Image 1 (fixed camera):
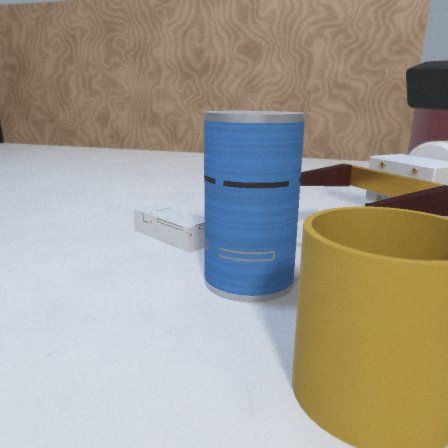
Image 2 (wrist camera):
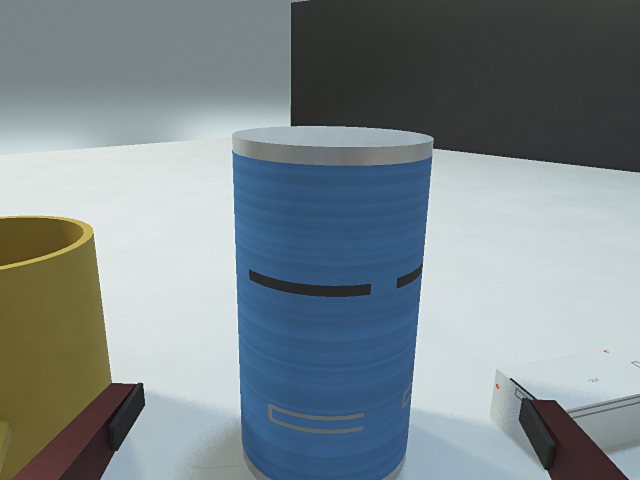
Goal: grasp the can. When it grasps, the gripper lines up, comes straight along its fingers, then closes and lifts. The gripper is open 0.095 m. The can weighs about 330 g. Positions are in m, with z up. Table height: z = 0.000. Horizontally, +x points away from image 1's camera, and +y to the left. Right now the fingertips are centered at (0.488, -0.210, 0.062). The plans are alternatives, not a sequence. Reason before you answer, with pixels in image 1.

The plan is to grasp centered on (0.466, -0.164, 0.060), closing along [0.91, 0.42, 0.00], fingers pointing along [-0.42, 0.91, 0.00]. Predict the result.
Open fingertips: (233, 188) and (301, 218)
Their height above the table: 0.060 m
Way in: clear.
The fingers overlap it by 0.023 m from their tips.
Width at the pads: 0.062 m
Once gripped, the pads press on it about 20° from head-on.
Weight: about 330 g
Center of mass: (251, 202)
The pads can hold that.
Answer: It's held firmly, and lifts cleanly.

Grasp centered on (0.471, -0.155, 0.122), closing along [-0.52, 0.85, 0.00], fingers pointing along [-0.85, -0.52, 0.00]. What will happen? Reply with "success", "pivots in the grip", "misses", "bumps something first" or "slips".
Open fingertips: (189, 112) and (303, 111)
Their height above the table: 0.122 m
Way in: clear.
The fingers overlap it by 0.024 m from their tips.
Width at the pads: 0.061 m
Once gripped, the pads press on it about 20° from head-on.
Weight: about 330 g
Center of mass: (251, 202)
The pads can hold that.
Answer: success

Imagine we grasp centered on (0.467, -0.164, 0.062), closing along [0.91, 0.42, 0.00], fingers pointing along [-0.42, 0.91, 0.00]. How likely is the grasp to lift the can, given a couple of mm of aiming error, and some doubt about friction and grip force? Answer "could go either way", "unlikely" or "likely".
Open fingertips: (232, 186) and (300, 216)
Their height above the table: 0.062 m
Way in: clear.
The fingers overlap it by 0.023 m from their tips.
Width at the pads: 0.061 m
Once gripped, the pads press on it about 20° from head-on.
Weight: about 330 g
Center of mass: (251, 202)
The pads can hold that.
Answer: likely

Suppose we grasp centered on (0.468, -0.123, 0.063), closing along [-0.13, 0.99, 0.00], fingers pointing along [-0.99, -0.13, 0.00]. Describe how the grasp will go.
Open fingertips: (137, 198) and (269, 195)
Their height above the table: 0.063 m
Way in: a finger hits the can at (264, 186).
Answer: A finger hits the can on the way in.
